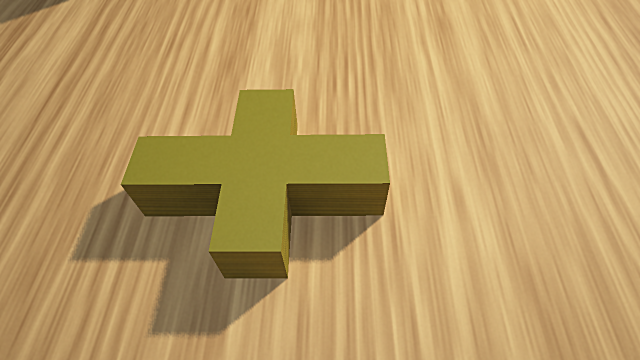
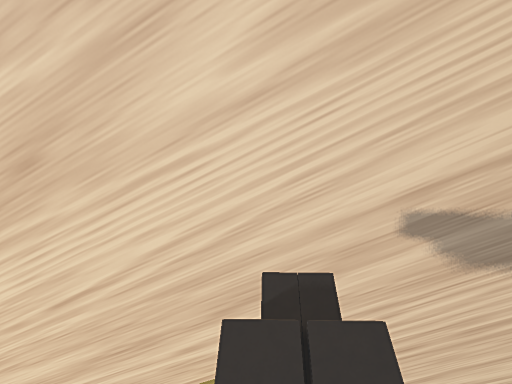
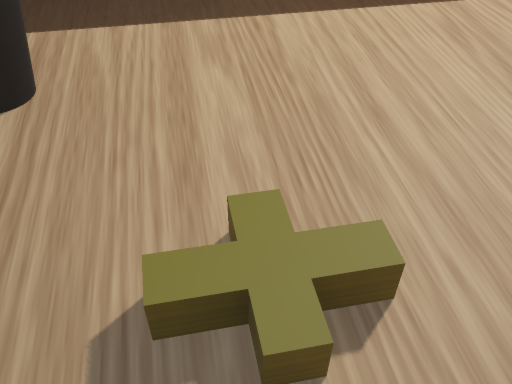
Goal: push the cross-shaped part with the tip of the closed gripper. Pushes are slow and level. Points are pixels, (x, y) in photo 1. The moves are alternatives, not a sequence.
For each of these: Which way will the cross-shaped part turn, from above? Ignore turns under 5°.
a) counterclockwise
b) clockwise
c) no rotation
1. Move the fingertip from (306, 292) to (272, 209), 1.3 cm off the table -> b
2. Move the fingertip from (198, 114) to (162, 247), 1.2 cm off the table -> a
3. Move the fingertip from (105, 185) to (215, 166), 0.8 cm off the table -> b
